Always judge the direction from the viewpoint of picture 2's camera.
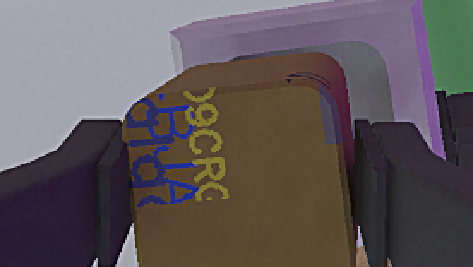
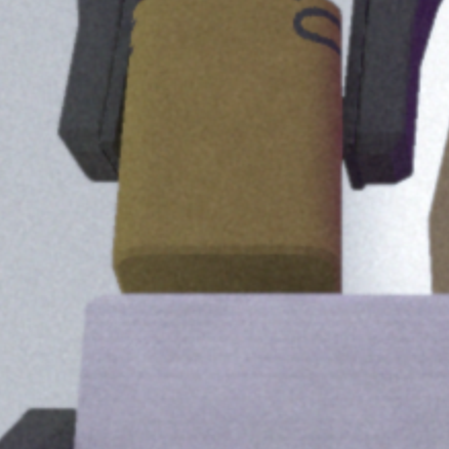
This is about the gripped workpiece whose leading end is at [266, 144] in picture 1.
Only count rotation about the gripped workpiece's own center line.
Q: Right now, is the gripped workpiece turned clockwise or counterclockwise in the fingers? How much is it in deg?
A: Clockwise, 7.4°

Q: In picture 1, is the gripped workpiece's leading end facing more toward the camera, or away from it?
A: Away

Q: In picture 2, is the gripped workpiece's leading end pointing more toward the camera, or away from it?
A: Toward

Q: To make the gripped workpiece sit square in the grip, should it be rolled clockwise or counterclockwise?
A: Counterclockwise
